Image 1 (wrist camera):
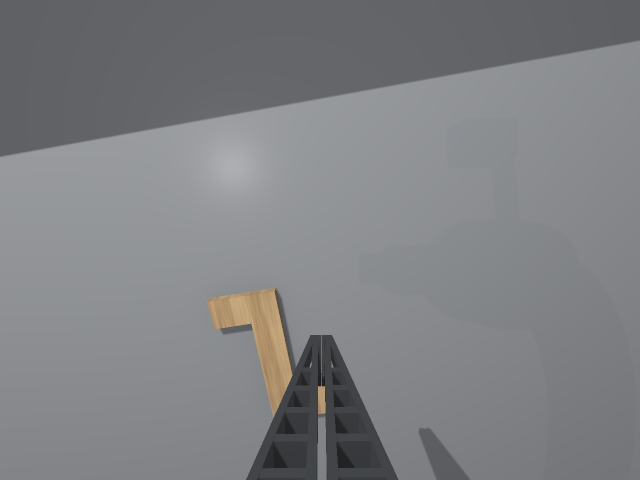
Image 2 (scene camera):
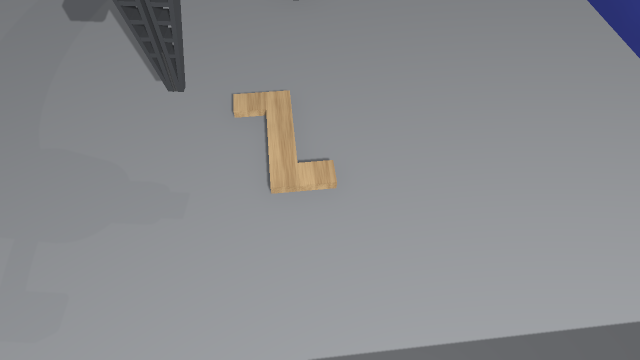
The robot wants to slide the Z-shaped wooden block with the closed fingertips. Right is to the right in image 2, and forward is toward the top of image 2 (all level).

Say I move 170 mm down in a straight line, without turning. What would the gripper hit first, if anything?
The table
